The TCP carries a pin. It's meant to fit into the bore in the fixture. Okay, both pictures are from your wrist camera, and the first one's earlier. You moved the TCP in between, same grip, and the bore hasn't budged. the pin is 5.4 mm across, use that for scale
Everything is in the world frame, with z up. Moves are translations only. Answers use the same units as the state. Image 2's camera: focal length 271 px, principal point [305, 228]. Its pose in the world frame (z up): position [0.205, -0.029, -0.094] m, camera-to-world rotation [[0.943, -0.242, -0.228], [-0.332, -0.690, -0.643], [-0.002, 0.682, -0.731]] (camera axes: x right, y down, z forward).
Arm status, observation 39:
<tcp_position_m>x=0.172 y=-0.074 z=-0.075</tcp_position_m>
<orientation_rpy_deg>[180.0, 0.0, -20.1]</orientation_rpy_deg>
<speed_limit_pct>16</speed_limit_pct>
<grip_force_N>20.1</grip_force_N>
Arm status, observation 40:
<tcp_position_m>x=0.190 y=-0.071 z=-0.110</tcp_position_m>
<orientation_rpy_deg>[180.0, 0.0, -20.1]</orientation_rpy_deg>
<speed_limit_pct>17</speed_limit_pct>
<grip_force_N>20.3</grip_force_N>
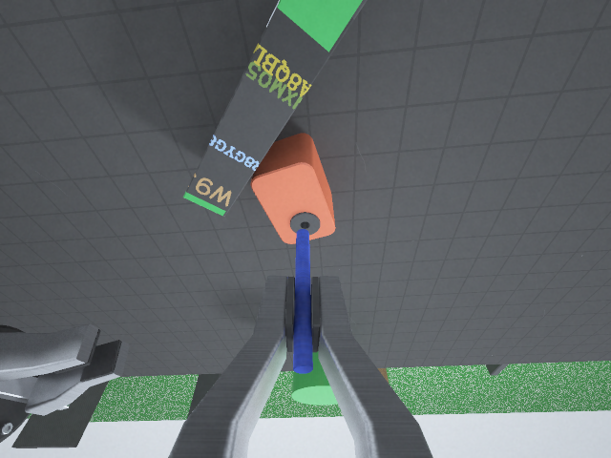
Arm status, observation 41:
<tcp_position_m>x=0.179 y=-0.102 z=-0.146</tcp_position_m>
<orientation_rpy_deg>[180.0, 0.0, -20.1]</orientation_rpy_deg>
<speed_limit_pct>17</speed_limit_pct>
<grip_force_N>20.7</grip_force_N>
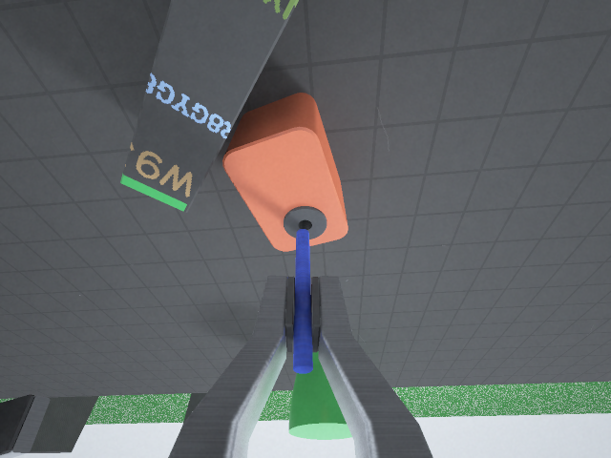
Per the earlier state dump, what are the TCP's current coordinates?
x=0.179 y=-0.102 z=-0.146
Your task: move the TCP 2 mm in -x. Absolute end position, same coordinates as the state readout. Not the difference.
x=0.177 y=-0.102 z=-0.146
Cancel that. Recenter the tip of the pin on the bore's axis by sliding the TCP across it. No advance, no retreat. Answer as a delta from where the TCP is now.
x=0.002 y=0.002 z=0.000
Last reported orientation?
[180.0, 0.0, -20.1]
